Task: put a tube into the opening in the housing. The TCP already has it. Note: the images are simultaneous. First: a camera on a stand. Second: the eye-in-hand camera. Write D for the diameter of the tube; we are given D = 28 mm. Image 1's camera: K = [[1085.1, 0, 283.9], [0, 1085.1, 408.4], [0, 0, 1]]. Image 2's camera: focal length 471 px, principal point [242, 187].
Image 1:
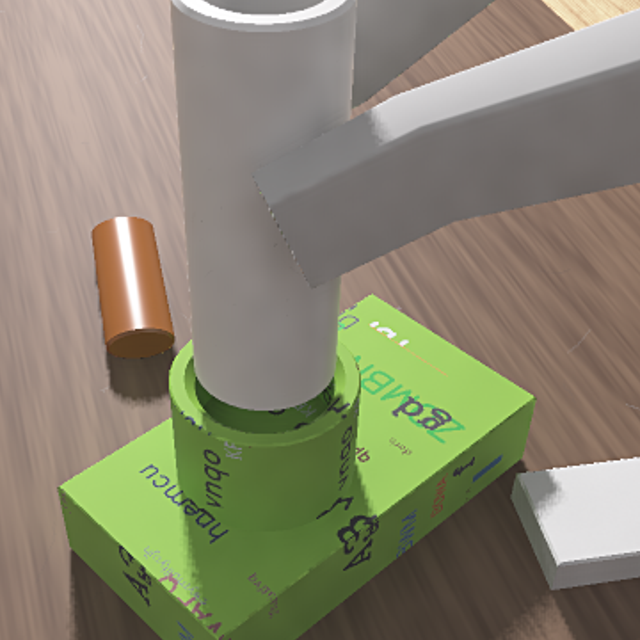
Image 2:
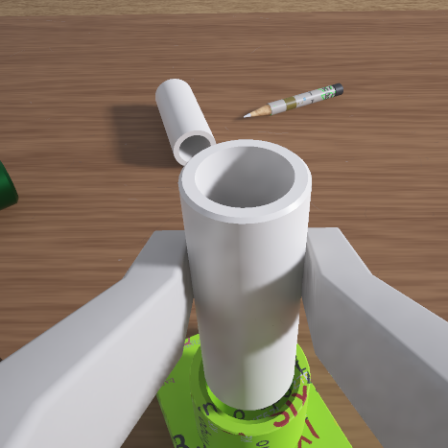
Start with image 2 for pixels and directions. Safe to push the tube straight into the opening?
Yes. It's lined up and straight, so slide it straight in.
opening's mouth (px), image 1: [265, 376]
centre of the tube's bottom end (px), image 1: [265, 360]
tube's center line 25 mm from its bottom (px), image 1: [264, 257]
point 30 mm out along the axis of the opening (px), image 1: [264, 253]
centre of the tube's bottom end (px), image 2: [249, 365]
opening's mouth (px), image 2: [249, 372]
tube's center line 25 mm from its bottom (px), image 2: [248, 317]
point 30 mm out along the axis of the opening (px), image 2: [248, 315]
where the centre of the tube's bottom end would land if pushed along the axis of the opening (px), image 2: [249, 372]
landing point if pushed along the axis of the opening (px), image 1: [265, 376]
